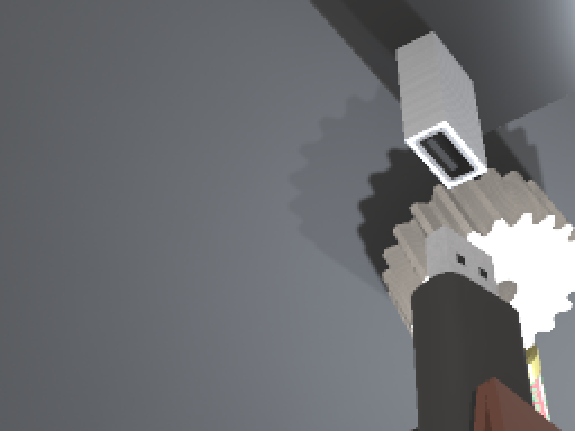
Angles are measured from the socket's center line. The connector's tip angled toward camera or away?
away

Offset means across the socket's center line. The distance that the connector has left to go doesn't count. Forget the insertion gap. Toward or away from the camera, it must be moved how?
Toward the camera

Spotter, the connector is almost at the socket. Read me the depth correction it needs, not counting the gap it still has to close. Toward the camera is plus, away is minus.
+1 mm

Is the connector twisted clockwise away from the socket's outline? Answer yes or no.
No

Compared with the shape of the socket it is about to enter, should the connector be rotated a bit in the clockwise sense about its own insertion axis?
Yes

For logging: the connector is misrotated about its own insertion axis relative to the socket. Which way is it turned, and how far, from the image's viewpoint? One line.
counterclockwise 14 degrees
